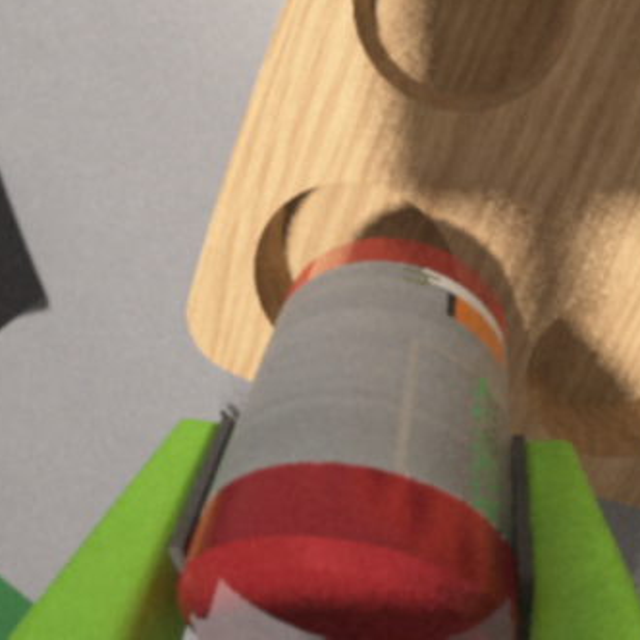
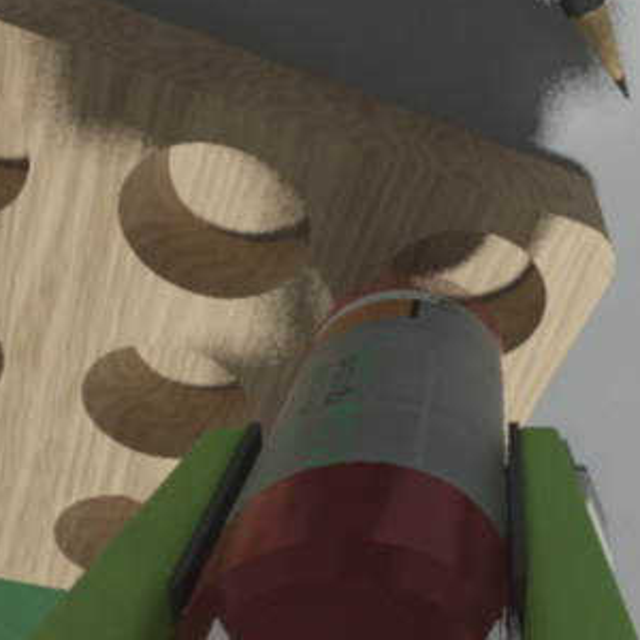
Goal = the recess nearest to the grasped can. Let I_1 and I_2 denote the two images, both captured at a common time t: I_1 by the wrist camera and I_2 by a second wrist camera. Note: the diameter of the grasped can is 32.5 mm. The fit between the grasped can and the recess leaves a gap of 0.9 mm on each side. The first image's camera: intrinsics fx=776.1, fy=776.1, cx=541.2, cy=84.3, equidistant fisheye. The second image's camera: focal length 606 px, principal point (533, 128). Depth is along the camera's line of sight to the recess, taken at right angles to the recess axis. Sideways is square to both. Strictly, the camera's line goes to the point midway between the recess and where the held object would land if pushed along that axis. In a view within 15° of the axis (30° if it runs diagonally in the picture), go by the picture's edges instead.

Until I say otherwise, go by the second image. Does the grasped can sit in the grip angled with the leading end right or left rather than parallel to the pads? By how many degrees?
0 degrees

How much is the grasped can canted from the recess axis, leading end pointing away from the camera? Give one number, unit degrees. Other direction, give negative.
10

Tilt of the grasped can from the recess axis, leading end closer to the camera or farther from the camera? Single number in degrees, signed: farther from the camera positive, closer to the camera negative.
10

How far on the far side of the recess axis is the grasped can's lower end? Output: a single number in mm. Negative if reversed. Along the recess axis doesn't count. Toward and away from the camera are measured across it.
0

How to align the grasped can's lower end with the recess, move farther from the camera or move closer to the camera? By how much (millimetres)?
0 mm
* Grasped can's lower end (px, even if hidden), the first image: (395, 327)
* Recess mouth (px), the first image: (353, 282)
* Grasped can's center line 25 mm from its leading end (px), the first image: (374, 445)
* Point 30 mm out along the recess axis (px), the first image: (316, 368)
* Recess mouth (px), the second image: (462, 301)
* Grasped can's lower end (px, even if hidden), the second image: (412, 348)
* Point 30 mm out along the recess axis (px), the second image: (453, 429)
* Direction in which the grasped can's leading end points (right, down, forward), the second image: [-0.07, -0.24, 0.97]
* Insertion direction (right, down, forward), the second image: [-0.05, -0.41, 0.91]
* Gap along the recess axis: 14 mm
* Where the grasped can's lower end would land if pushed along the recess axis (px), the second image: (420, 296)
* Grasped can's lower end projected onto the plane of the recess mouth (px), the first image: (404, 290)

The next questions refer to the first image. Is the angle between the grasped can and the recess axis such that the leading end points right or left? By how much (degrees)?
3 degrees left

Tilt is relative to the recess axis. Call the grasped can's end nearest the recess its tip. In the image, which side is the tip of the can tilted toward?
Left

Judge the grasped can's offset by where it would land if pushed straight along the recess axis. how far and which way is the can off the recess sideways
8 mm right

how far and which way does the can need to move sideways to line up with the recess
8 mm left
